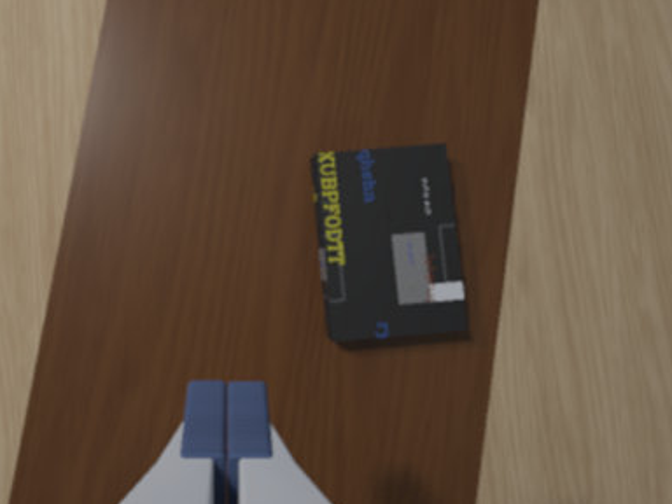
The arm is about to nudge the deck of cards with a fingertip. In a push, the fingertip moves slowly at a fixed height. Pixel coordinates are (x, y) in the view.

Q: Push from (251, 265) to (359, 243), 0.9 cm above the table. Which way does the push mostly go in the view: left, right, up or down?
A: right

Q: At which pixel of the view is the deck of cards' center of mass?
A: (385, 241)

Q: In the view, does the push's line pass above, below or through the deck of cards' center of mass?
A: Through it

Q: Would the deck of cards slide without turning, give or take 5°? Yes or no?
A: Yes
